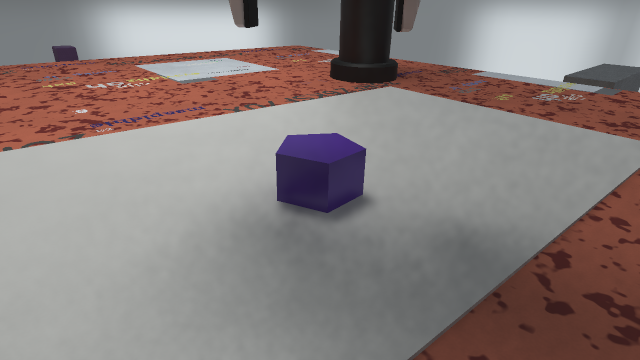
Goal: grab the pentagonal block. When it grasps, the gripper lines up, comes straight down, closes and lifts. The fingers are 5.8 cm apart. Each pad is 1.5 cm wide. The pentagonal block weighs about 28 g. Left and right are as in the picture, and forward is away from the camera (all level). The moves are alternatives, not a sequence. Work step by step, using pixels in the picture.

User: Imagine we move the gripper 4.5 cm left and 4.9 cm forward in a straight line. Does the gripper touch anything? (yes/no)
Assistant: Path of the gripper's tip: (323, 28) to (237, 21)
Height above the table: 7.8 cm to 7.8 cm
Nothing is in the way.
Answer: no

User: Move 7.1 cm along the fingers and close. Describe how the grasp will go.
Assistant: Open fingertips: (262, 180) and (379, 188)
Their height above the table: 0.7 cm
Way in: clear.
The fingers overlap it by 1.7 cm from their tips.
Width at the pads: 4.0 cm
Once gripped, the pads press on it head-on.
Weight: about 28 g
Center of mass: (318, 169), 0.7 cm horizontally from the middle of where it's gripped
The pads can hold that.
Answer: It's held firmly, and lifts cleanly.
